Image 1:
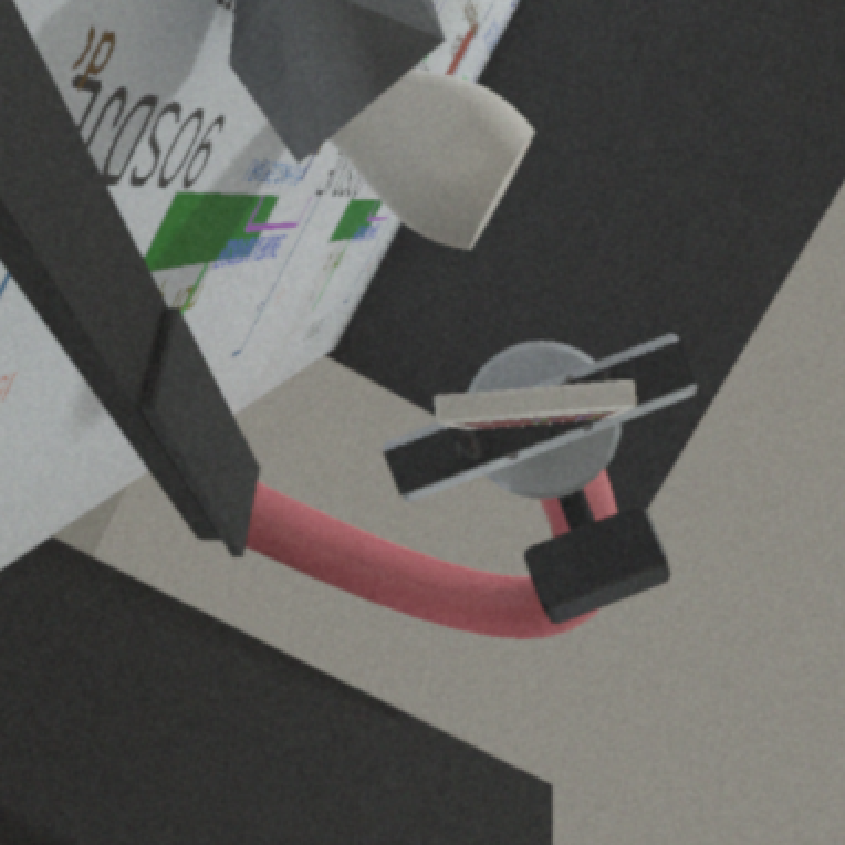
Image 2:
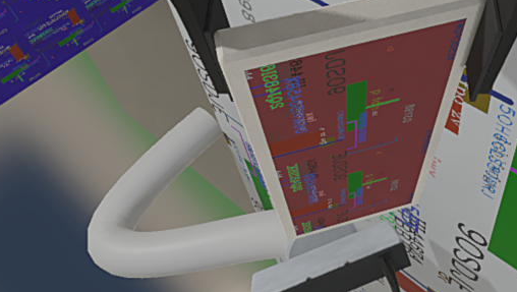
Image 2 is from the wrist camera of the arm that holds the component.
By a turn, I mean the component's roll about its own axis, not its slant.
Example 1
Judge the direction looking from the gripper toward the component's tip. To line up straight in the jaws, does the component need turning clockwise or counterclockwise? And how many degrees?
clockwise, 16.1°
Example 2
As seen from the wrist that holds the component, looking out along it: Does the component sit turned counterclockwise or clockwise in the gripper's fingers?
counterclockwise
